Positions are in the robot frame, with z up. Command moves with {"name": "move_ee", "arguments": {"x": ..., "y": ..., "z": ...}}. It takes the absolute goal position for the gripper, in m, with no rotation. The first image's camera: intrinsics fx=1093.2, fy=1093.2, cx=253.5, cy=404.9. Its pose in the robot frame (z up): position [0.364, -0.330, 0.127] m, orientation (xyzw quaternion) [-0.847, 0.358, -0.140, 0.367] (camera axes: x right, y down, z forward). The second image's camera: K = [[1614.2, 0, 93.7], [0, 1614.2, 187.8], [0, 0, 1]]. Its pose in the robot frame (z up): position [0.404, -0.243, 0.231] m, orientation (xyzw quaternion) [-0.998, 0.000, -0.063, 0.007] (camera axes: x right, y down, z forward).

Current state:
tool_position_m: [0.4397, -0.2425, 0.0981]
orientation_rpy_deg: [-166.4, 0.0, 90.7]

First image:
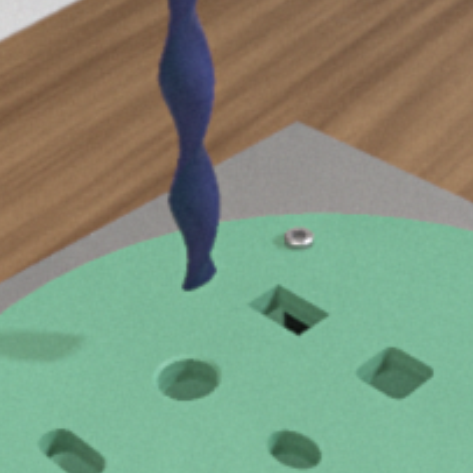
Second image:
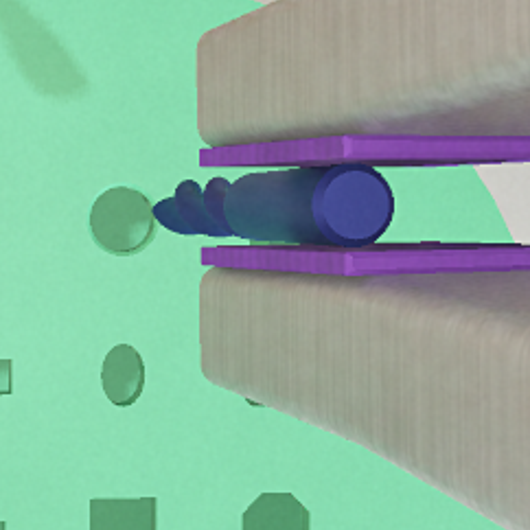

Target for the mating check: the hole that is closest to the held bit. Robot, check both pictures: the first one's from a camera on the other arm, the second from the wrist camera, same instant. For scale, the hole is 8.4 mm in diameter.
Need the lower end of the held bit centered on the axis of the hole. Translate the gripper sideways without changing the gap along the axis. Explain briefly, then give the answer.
Now at [0.4397, -0.2425, 0.0981]
Move by [-0.0047, -0.0015, 0.0000]
x: 0.4397 - 0.0047 = 0.4350
y: -0.2425 - 0.0015 = -0.2440
z: 0.0981 + 0.0000 = 0.0981
=> {"name": "move_ee", "arguments": {"x": 0.4350, "y": -0.2440, "z": 0.0981}}
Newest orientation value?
[-166.4, 0.0, 90.7]
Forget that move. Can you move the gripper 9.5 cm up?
{"name": "move_ee", "arguments": {"x": 0.4397, "y": -0.2425, "z": 0.1931}}
